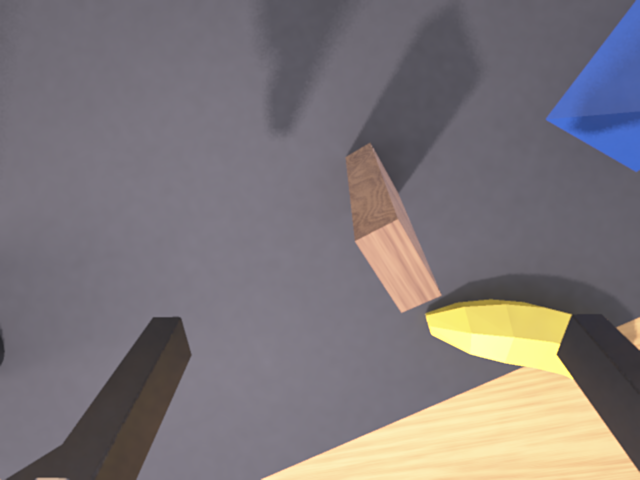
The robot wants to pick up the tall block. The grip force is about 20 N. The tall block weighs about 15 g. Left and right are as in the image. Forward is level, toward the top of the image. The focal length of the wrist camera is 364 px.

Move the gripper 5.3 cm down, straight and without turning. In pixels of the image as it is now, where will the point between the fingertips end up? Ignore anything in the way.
[359, 245]

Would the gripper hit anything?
No
